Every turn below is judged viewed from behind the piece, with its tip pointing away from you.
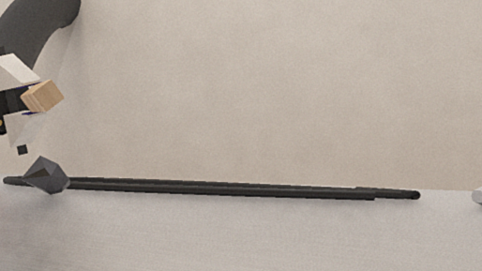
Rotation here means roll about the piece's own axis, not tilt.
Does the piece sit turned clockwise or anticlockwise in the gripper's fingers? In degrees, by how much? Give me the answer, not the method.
clockwise, 24 degrees
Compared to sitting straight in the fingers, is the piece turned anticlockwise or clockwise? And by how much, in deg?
clockwise, 24 degrees
